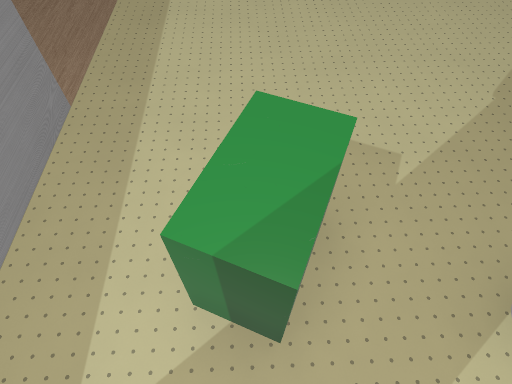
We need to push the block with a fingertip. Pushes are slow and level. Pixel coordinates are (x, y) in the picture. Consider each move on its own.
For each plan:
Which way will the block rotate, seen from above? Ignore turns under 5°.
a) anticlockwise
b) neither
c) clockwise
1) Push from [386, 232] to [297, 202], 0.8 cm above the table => a
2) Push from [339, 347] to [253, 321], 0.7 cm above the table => c
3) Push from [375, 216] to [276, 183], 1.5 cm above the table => a
